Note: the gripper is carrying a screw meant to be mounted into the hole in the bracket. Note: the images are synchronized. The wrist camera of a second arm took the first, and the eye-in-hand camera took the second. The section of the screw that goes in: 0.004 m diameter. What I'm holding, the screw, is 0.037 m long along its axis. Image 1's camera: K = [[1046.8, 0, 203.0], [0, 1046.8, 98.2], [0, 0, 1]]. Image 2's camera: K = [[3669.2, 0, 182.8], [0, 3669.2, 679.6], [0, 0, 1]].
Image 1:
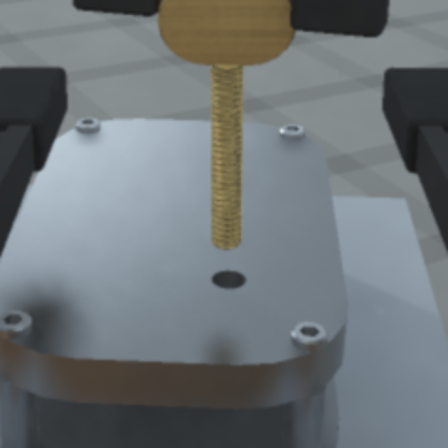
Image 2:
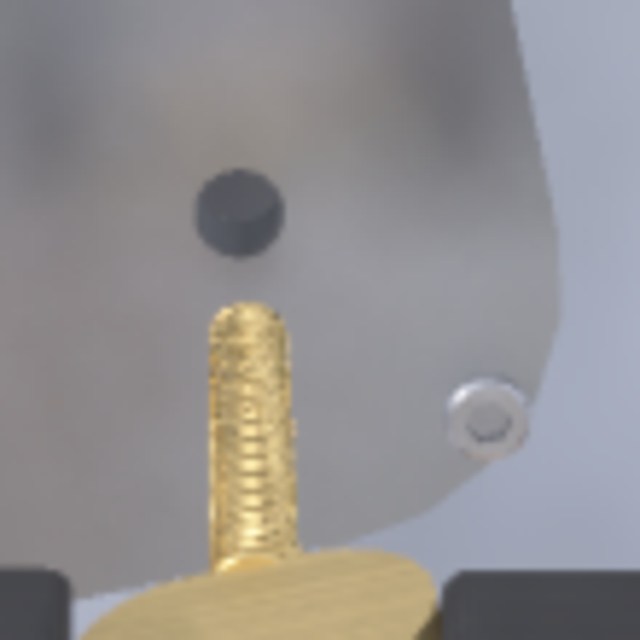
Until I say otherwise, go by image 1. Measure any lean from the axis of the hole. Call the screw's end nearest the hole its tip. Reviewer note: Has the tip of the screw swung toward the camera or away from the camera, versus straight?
The tip has swung 6° away from the camera.

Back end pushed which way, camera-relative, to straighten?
Away from the camera.

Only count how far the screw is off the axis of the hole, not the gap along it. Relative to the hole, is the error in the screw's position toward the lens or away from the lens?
Toward the lens
